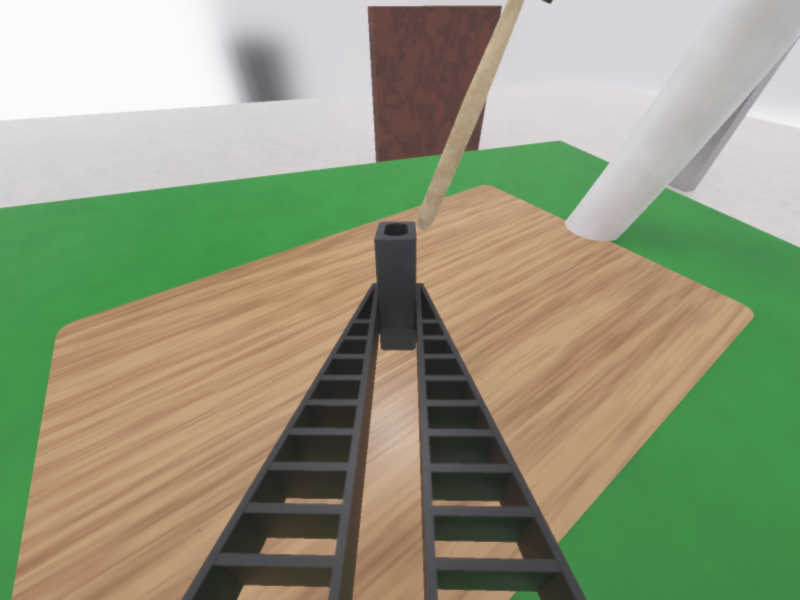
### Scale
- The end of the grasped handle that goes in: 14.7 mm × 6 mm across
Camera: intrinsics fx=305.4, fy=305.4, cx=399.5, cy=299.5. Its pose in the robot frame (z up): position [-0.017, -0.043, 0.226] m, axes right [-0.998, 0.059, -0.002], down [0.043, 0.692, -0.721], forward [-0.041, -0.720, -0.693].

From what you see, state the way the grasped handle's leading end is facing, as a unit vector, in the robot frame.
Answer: [0.37, 0.23, -0.90]

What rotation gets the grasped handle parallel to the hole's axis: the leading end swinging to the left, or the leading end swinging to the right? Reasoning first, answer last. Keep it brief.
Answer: Leading end at (422, 227)
50 mm back along its center line: (486, 73)
If it were straight, that would be at (425, 60)
The difference has a component of 61.8 px to the right
At about 3.35 px/mm, that's 61.8 / 3.35 = 18.4 mm
Its rear end leans asin(18.4 / 50) = 22° that way, so its leading end points to the left
Answer: right

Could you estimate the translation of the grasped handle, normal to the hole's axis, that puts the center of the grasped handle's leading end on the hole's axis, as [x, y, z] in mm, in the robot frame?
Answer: [9.8, -1.8, -0.5]

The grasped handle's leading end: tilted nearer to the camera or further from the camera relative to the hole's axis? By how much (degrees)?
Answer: nearer, 1°

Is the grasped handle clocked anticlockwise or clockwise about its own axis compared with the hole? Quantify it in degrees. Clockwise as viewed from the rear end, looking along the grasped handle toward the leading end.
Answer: clockwise, 10°

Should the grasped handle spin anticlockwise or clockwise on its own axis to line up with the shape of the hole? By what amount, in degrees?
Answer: anticlockwise, 10°

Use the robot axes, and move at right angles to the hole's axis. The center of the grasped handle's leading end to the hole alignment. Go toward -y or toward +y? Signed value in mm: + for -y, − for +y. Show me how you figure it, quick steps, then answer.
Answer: Move to the right ≈ -9.9 mm, along [-1.00, 0.08, 0.02]
Move further from the camera ≈ 1.0 mm, along [-0.08, -0.96, -0.26]
y: -9.9 × 0.08 + 1.0 × -0.96 = -1.8 mm
Answer: +1.8

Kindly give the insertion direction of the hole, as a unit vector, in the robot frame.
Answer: [0.00, 0.26, -0.97]

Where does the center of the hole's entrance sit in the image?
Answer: (396, 229)

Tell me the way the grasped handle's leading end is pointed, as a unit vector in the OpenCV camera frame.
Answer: [-0.35, 0.82, 0.44]

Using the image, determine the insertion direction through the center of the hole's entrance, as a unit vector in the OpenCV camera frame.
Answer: [0.02, 0.88, 0.48]

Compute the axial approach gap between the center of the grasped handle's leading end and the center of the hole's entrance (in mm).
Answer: 1.0 mm

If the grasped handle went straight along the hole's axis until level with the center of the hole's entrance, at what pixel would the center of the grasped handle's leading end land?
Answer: (422, 229)
